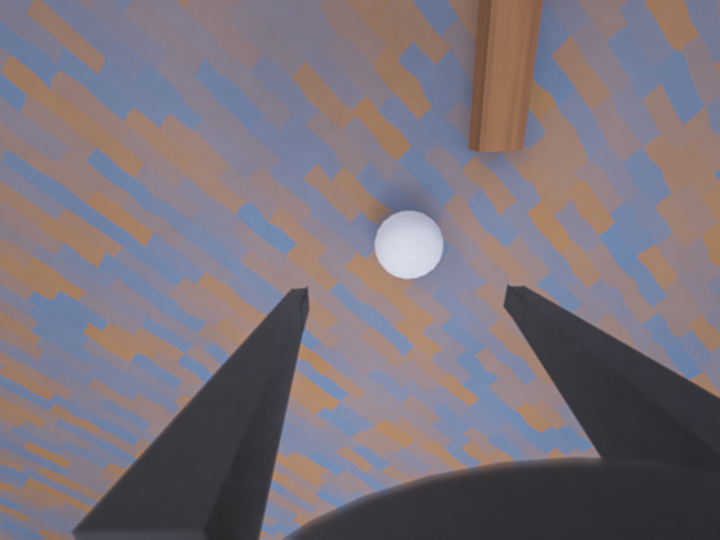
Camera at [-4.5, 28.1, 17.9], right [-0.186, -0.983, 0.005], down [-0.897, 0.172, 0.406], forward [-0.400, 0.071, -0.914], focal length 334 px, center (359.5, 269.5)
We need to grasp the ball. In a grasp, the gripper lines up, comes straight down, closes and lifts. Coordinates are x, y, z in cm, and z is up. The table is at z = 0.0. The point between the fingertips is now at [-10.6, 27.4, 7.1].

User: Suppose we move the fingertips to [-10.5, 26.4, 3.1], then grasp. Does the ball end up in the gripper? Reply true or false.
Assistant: false

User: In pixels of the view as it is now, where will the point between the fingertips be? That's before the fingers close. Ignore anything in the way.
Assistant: [415, 252]

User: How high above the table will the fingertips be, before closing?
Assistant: 3.1 cm
